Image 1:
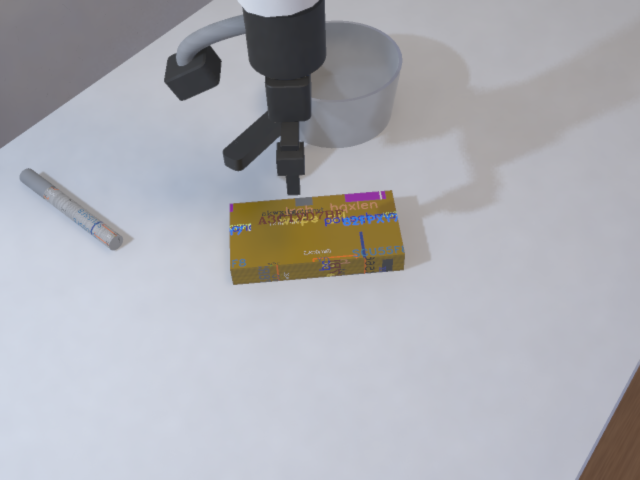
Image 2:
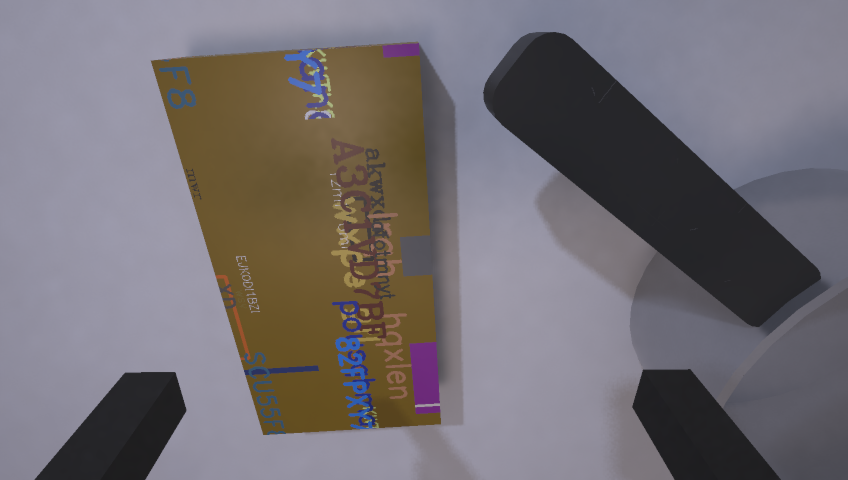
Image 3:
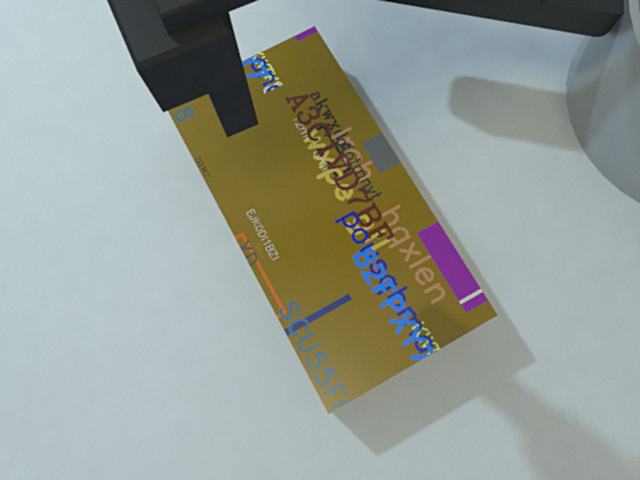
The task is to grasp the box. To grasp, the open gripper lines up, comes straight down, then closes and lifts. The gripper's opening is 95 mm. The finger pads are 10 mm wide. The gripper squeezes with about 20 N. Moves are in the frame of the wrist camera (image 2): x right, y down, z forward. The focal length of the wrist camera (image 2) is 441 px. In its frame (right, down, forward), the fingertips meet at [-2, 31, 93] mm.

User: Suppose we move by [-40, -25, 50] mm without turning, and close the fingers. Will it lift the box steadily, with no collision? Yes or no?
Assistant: No
